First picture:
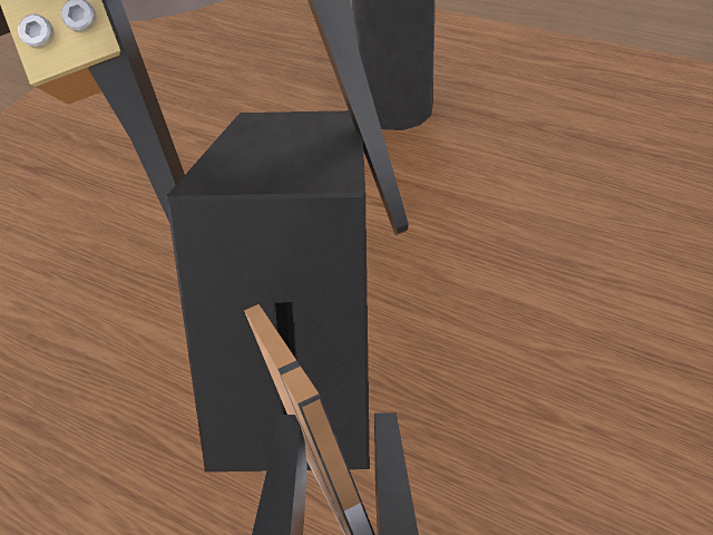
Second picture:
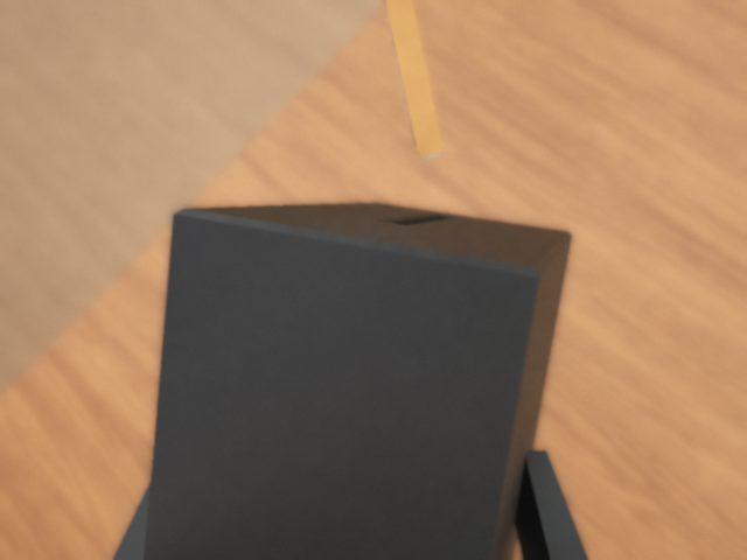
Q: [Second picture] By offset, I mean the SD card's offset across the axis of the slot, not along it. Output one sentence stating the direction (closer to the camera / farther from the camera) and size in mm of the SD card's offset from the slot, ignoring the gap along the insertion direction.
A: The SD card is 3.4 mm closer to the camera.
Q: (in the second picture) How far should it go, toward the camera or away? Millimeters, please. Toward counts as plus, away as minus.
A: -3.4 mm
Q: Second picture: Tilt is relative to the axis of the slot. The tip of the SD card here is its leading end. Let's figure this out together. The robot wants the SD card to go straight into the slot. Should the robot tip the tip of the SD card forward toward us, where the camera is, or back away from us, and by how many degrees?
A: Forward toward us, 6 degrees.
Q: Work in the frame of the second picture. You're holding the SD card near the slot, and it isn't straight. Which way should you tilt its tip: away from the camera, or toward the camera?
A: toward
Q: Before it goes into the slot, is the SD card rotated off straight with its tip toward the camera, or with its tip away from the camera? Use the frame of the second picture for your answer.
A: It's rotated with its tip away from the camera.
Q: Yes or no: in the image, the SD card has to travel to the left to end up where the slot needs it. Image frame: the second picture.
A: No
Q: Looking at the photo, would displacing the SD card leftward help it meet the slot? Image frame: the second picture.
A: No
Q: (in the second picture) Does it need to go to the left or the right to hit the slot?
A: right
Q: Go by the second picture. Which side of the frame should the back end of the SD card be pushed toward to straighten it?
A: Right
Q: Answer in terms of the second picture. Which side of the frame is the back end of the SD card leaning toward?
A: Left
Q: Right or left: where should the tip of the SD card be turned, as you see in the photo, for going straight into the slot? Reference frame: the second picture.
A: left
